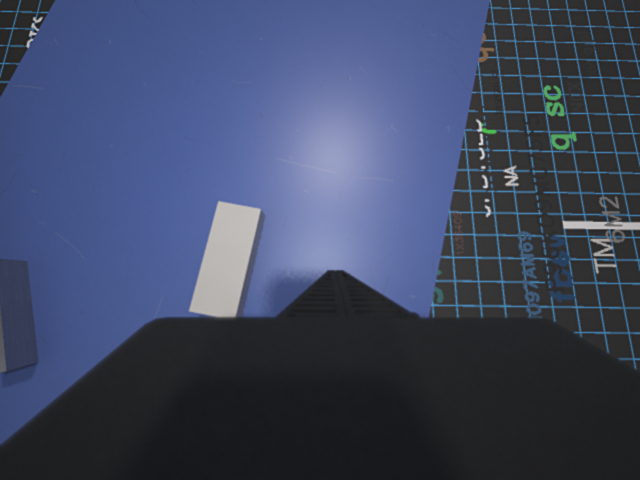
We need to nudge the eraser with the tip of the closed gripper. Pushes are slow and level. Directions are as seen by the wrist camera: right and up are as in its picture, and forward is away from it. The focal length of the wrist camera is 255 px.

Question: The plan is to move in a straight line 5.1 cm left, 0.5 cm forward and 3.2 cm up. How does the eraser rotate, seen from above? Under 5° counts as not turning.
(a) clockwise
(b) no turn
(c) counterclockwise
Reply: c
